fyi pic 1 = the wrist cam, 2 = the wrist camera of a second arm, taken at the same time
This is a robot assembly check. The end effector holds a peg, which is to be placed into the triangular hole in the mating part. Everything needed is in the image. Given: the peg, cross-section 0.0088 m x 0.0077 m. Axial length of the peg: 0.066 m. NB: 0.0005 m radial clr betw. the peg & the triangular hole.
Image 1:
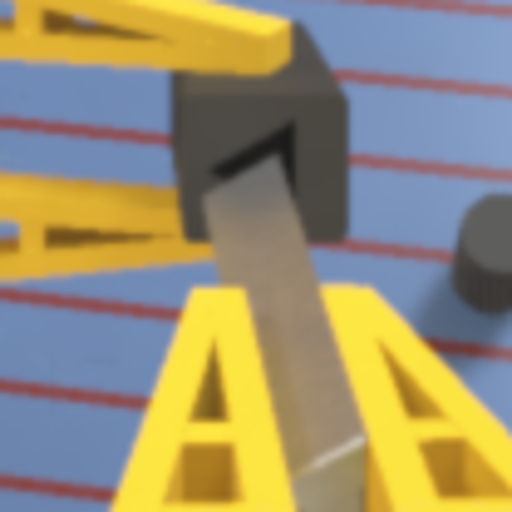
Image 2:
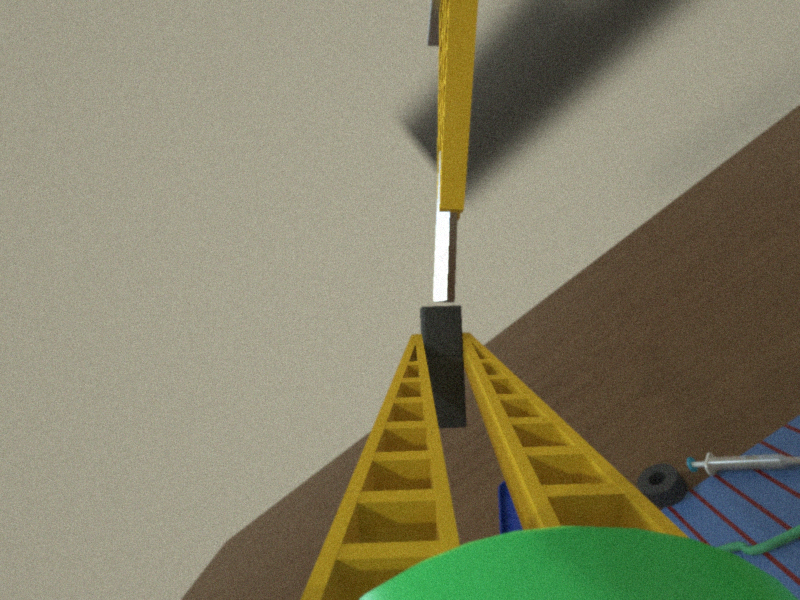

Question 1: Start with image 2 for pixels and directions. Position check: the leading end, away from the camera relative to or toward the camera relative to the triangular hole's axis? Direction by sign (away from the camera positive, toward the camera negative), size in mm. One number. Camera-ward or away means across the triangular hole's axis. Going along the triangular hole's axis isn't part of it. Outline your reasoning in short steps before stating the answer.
Image 2: leading end at (444, 301), triangular hole at (439, 307)
Image 1: leading end at (251, 194), triangular hole at (265, 169)
Let g be the gap along the axis, d the offset away from image 2's camera, and s the offset to the right in image 2
s ≈ 2.3 mm
In image 2 it looks 2.2 mm out along the axis: 1.0 g - 0.06 d = 2.2
In image 1 it looks -2.2 mm across the axis (right is positive): 0.91 d - 0.41 s = -2.2
Solving: g = 2.1 mm, d = -1.4 mm
So: -1.4
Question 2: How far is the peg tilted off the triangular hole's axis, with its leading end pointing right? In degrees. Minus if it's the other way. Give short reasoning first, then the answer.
Leading end at (444, 301)
30 mm back along its center line: (447, 231)
If it were straight, that would be at (441, 231)
The difference has a component of 5.5 px right
At about 2.38 px/mm, that's 5.5 / 2.38 = 2.3 mm
Its rear end leans asin(2.3 / 30) = 4° that way, so its leading end points left
So: -4
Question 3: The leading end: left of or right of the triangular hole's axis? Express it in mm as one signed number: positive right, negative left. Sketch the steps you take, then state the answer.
Leading end at (444, 301), triangular hole at (439, 307)
Gap along the axis ≈ 2.1 mm
Pushed straight in, it lands at (445, 306)
Its miss has a component of 5.4 px right
Scale that way ≈ 2.4 px/mm
Offset = 5.4 / 2.4 = 2.3 mm
So: 2.3
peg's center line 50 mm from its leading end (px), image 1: (305, 396)
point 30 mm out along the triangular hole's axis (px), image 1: (290, 247)
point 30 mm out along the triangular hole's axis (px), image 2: (436, 237)
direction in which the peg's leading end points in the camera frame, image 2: [-0.05, 0.99, -0.10]
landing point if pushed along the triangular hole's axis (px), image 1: (250, 189)
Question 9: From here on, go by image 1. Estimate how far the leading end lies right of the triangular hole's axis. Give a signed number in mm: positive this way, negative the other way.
-1.6
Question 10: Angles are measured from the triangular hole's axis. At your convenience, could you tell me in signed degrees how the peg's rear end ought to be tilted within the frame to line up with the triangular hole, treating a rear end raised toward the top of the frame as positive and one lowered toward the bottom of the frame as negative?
+5°
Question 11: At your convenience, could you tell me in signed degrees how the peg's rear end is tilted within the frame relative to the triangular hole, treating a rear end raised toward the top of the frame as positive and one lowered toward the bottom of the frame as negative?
-5°
